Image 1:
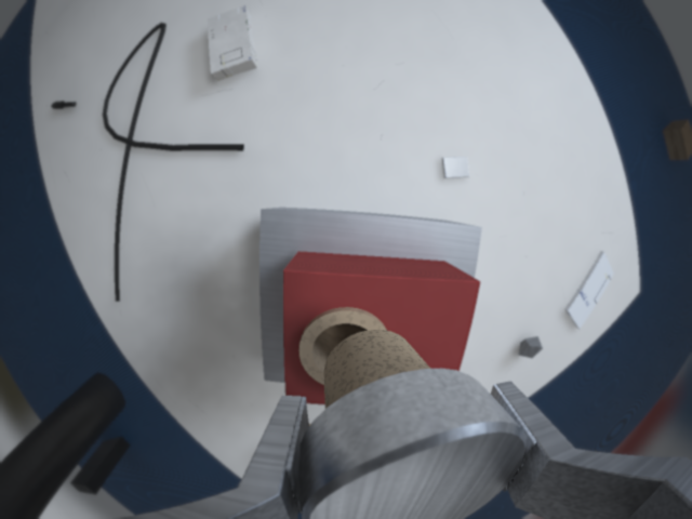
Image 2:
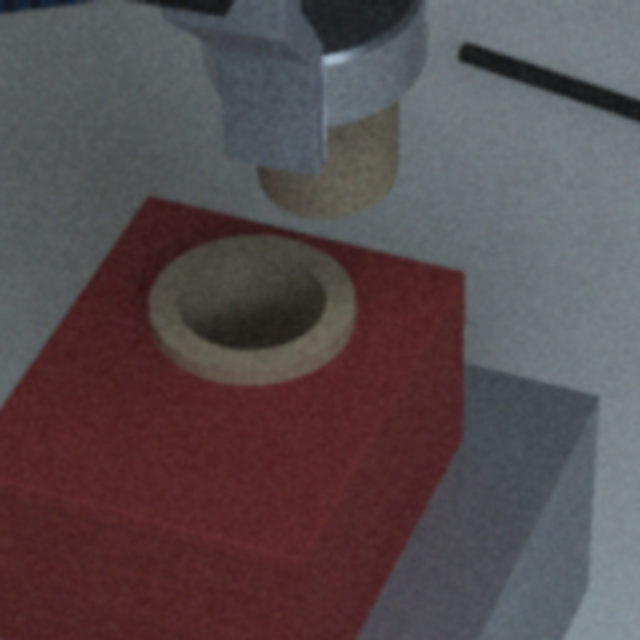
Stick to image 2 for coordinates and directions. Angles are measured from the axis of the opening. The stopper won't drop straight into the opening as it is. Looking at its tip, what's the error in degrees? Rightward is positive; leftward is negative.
+3.0°
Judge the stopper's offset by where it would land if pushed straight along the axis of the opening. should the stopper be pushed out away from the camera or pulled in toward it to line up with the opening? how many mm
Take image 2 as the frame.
pushed out away from the camera, 10.7 mm
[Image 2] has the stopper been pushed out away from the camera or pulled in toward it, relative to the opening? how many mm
pulled in toward the camera, 10.7 mm
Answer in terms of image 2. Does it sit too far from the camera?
No.
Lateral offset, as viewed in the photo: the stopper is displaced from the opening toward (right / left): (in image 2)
Right
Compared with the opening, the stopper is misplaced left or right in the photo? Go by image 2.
Right
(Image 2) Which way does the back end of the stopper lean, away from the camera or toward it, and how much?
Toward the camera, 5.7 degrees.
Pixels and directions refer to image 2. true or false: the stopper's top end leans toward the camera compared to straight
true
